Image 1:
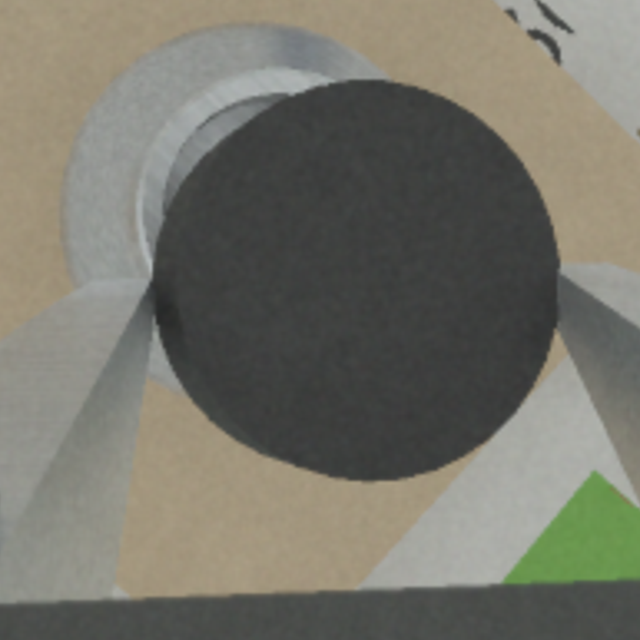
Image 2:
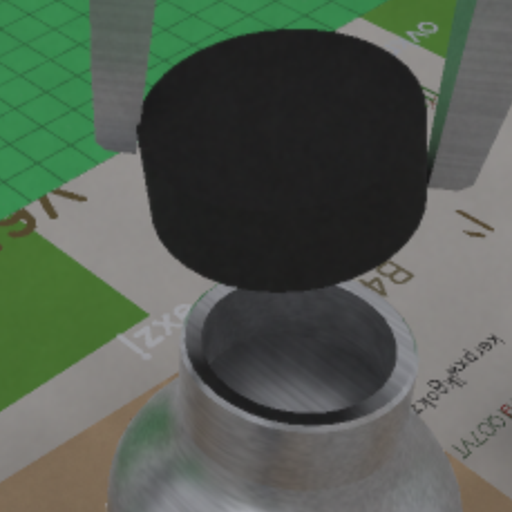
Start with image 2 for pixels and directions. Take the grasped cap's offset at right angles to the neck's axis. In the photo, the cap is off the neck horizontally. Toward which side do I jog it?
The right side

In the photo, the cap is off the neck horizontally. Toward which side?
The left side

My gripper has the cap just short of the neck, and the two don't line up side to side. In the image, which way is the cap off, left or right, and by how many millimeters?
Left, 4.8 mm

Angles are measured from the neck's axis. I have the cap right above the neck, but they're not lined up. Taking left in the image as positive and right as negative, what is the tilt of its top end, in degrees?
7°

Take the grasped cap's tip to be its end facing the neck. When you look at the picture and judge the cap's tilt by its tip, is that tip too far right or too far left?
The tip is too far right.

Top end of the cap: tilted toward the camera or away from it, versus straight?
Toward

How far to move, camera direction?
10.4 mm toward the camera.
